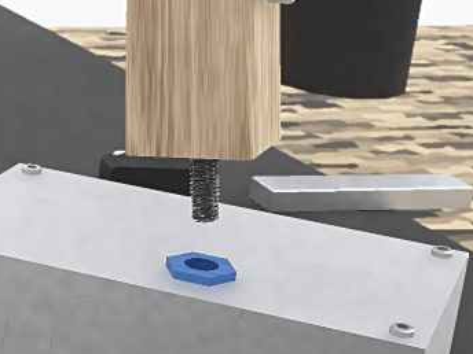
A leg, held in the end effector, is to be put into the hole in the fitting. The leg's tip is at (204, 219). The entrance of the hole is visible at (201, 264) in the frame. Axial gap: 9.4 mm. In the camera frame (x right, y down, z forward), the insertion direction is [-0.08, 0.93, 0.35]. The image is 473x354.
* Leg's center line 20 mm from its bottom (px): (204, 123)
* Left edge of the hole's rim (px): (183, 262)
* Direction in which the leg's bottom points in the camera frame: [0.03, 0.96, 0.26]
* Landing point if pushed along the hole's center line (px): (199, 262)
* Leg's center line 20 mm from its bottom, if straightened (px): (217, 125)
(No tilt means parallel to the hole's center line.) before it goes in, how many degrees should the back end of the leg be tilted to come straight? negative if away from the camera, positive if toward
+4°
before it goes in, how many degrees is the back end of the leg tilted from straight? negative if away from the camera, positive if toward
-4°
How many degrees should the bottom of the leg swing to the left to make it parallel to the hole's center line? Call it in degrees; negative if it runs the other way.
8
